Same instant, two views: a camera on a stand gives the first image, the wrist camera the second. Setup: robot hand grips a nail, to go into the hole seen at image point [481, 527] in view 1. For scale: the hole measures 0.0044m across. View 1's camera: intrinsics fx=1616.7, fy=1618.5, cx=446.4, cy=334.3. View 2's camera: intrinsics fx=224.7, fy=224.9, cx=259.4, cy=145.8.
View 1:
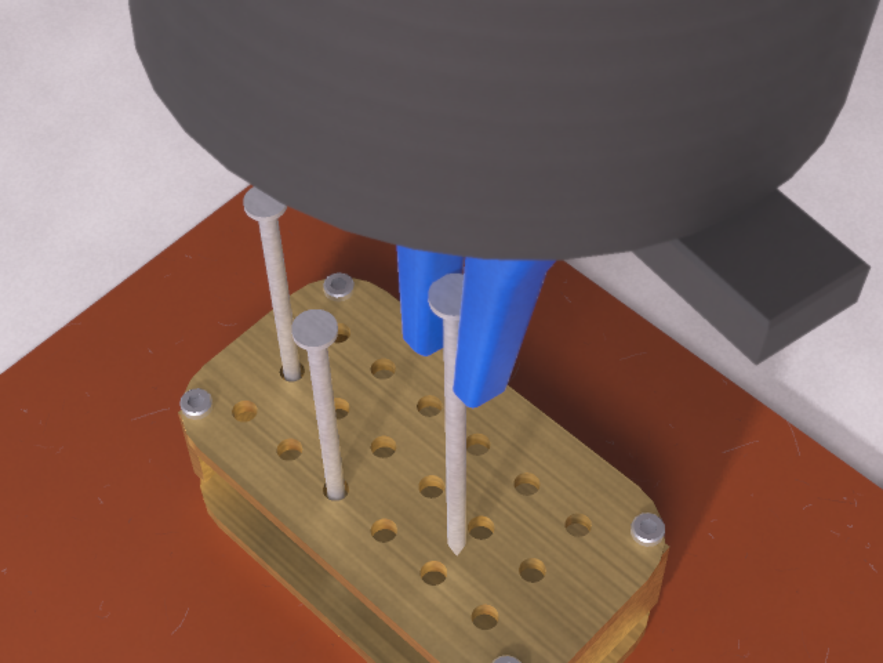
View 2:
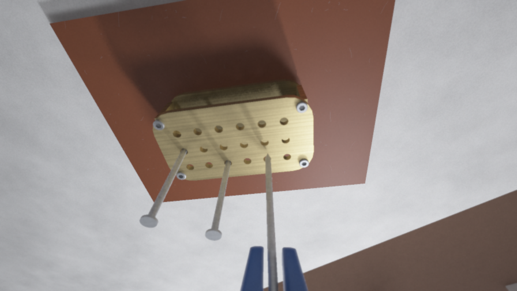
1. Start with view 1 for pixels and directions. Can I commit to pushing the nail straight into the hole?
Not yet. Move the nail 4 mm right and 5 mm farther from the camera. Then guide it straight in.
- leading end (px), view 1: [456, 554]
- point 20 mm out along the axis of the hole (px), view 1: [482, 465]
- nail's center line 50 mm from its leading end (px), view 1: [455, 385]
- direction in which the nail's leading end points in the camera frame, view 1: [0.01, 0.57, 0.82]
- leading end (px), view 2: [267, 153]
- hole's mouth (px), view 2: [264, 142]
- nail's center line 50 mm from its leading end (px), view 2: [271, 235]
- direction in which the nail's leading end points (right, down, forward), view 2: [0.00, -0.56, 0.83]
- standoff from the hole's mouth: 1 mm
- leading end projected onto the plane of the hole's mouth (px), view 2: [267, 152]
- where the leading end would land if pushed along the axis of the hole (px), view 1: [456, 557]
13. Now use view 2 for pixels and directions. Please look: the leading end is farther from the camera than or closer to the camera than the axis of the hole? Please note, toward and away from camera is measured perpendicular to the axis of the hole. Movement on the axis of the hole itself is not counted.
farther
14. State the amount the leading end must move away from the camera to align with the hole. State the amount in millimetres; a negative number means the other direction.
-7
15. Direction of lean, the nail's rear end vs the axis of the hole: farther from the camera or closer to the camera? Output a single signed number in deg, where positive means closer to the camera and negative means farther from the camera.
0
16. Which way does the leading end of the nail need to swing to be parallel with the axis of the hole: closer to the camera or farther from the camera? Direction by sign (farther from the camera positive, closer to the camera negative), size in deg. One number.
0
